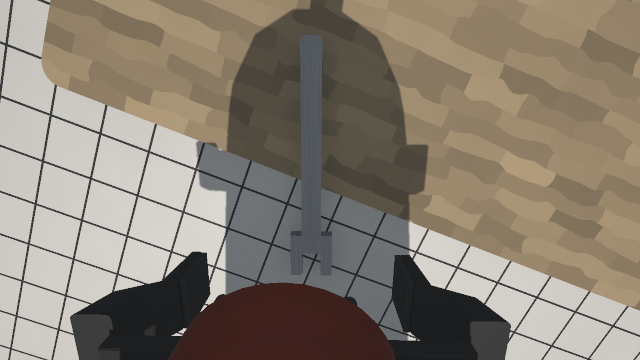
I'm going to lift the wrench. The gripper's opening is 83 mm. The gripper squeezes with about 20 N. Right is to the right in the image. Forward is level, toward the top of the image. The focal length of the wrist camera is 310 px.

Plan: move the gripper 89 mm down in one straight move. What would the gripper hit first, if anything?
The table
